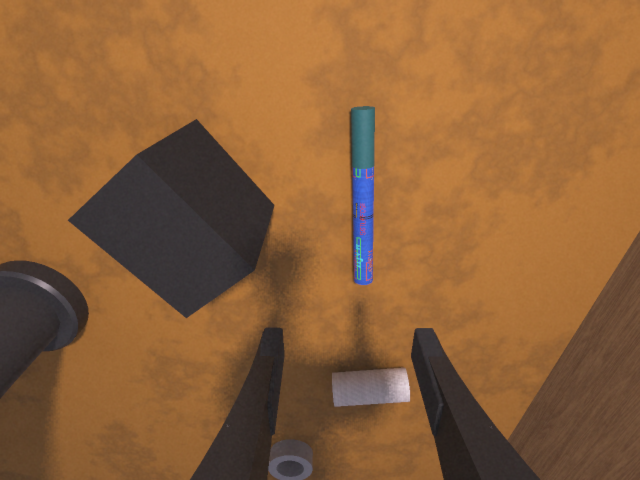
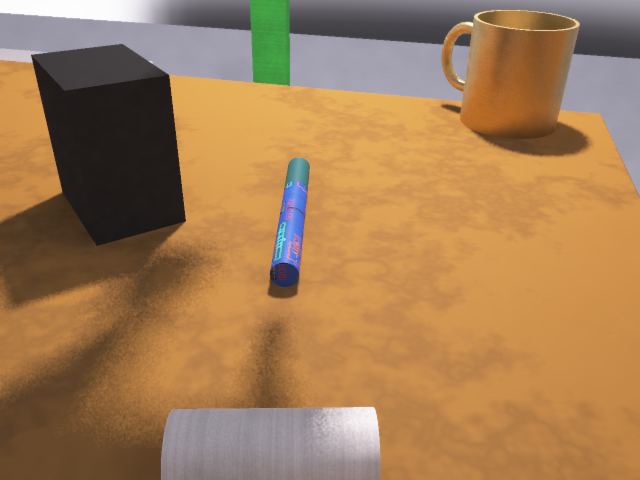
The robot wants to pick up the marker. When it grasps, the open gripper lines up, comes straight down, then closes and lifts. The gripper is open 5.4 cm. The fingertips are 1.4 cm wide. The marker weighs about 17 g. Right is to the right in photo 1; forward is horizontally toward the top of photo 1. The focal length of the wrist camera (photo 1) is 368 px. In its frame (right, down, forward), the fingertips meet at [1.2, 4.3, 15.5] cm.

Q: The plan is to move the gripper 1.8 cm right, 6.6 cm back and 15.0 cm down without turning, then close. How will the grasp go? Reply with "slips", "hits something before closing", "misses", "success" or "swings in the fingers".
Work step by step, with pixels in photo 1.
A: Open fingertips: [325, 275] and [387, 275]
Their height above the table: 0.4 cm
Way in: clear.
The fingers overlap it by 1.2 cm from their tips.
Width at the pads: 1.5 cm
Once gripped, the pads press on it head-on.
Weight: about 17 g
Center of mass: [363, 203], 6.8 cm horizontally from the middle of where it's gripped
The pads can hold that.
Answer: success

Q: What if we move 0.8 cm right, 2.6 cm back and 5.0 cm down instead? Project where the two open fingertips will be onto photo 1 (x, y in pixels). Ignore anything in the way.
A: [308, 314] and [402, 314]

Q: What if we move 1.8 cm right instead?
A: [327, 342] and [456, 342]

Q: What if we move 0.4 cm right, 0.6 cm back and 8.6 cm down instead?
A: [304, 252] and [389, 252]

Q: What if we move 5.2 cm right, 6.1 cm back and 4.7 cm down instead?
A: [380, 363] and [469, 363]

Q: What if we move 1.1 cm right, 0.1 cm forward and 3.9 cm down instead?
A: [313, 286] and [418, 286]

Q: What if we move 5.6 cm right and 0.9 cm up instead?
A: [423, 359] and [560, 360]

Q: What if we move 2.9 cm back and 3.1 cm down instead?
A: [292, 341] and [393, 341]
